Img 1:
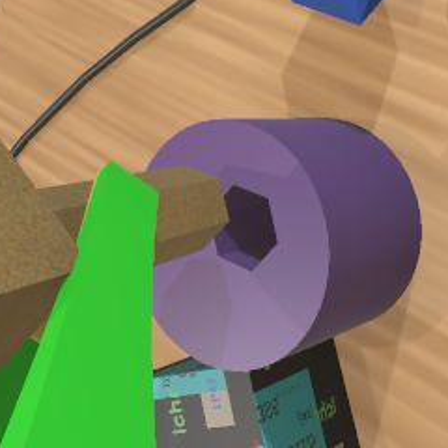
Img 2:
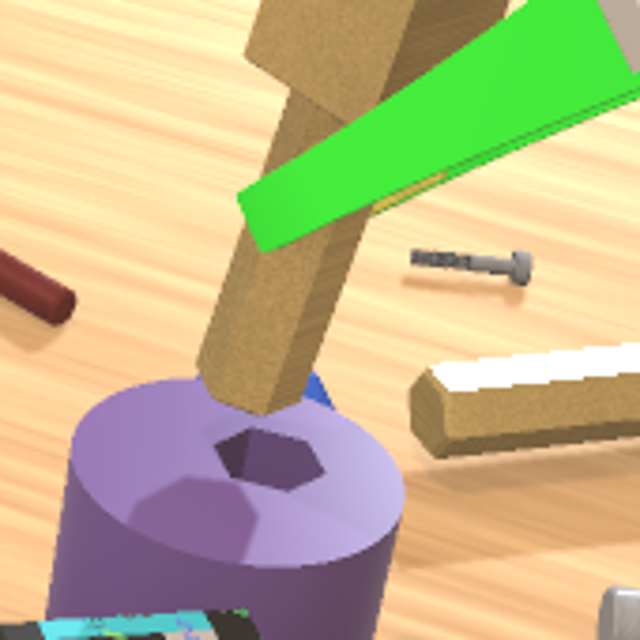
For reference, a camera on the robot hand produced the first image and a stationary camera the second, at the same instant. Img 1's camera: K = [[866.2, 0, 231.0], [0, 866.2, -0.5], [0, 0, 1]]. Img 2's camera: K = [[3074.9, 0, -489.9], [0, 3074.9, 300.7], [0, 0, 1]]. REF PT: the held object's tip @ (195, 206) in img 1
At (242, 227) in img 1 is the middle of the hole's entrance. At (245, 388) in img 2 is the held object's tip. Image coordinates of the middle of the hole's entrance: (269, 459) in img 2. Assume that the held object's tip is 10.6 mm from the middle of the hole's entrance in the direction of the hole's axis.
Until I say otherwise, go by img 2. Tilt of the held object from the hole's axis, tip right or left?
Left

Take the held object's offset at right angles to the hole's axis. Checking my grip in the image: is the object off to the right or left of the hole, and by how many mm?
Left, 6.2 mm

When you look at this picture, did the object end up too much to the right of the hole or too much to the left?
left

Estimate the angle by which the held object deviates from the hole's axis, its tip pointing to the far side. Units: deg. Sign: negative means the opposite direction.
0

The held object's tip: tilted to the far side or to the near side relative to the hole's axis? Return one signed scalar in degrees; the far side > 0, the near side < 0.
0

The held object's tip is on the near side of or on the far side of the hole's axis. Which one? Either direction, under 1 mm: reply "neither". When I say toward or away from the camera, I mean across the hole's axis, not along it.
Far side
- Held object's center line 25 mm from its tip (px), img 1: (132, 222)
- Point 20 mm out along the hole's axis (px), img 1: (188, 237)
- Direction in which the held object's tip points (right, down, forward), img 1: [0.47, 0.08, 0.88]
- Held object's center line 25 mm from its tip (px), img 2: (287, 271)
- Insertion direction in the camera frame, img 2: [-0.03, 0.85, 0.53]
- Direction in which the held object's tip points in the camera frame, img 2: [-0.15, 0.81, 0.56]
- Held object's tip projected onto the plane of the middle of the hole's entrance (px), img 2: (236, 438)
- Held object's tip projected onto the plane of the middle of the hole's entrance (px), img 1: (223, 202)

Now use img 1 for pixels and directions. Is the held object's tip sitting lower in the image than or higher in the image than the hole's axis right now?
Higher

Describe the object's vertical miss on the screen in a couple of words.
Too far up
